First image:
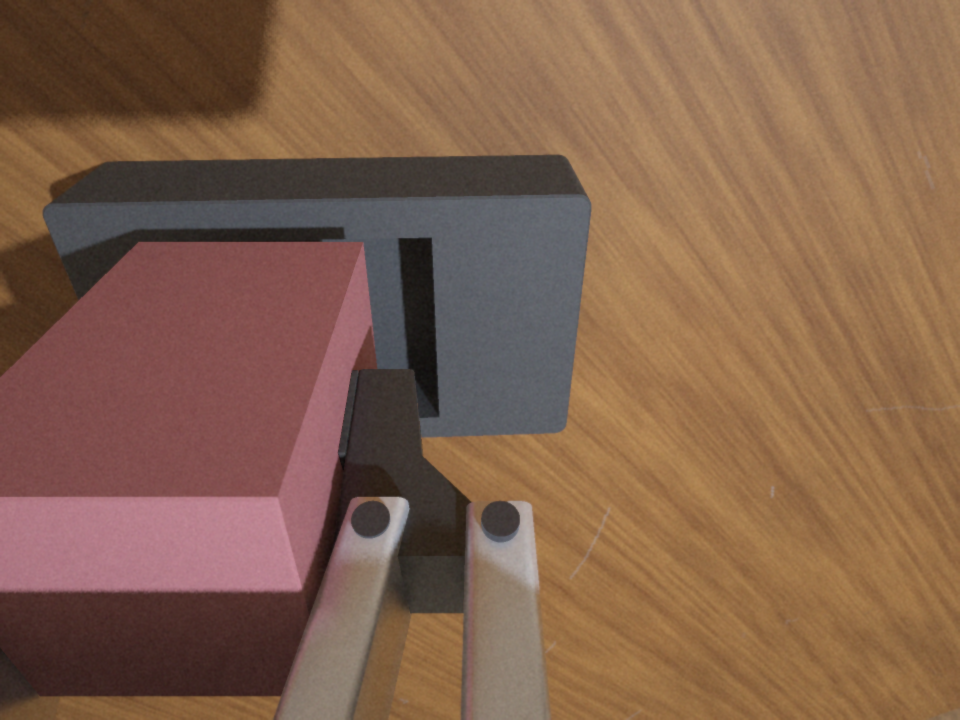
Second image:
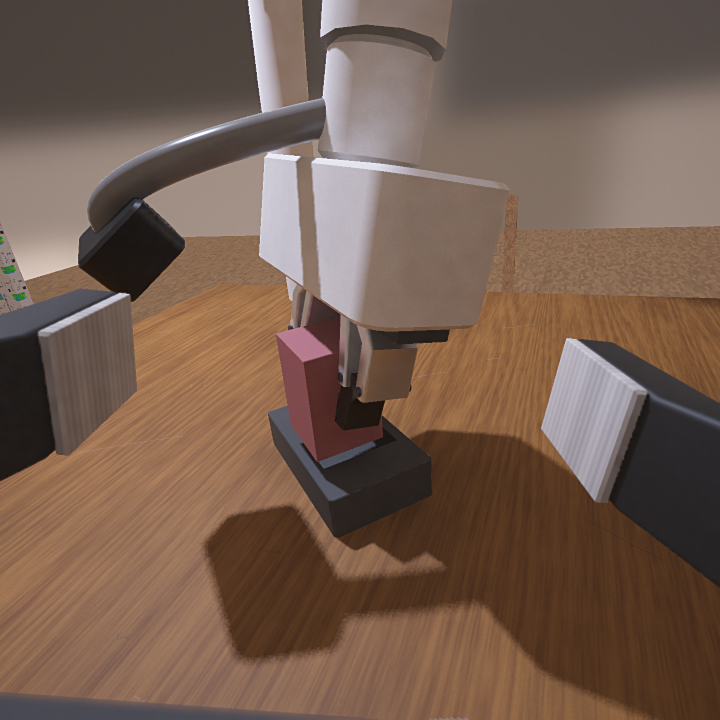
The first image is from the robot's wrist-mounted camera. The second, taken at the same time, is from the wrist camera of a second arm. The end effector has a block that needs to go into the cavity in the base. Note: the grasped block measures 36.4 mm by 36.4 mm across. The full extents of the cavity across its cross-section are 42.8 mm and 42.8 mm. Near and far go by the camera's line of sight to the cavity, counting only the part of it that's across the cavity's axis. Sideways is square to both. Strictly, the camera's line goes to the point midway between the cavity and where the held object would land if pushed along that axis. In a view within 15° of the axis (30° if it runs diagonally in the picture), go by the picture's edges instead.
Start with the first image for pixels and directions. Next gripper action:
Swing the block's rear end 3 degrees right, pivoting on its leading end. Shift the block 9.9 mm right and 3.8 mm to the far side. Then slide it straight in.
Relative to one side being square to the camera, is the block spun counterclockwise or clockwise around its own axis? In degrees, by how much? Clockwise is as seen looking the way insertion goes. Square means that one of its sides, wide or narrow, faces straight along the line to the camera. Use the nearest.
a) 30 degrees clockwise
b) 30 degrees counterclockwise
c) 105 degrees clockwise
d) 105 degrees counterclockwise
b
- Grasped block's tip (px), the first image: (272, 334)
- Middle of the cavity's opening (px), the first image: (328, 339)
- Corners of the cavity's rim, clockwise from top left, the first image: (190, 242), (431, 237), (439, 417), (242, 423)
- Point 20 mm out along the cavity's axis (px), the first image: (311, 403)
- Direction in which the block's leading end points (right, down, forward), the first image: [0.00, -0.58, 0.81]
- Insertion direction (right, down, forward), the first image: [-0.05, -0.58, 0.81]
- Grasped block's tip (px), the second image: (335, 431)
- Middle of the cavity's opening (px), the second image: (343, 434)
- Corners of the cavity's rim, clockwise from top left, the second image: (293, 429), (360, 406), (397, 440), (323, 468)
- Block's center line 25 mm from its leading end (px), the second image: (330, 390)
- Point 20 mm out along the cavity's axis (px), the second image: (339, 403)
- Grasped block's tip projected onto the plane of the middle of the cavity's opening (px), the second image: (337, 445)
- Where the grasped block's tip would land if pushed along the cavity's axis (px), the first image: (282, 308)
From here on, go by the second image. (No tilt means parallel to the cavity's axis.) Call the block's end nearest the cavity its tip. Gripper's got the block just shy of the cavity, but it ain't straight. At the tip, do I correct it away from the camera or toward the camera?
Toward
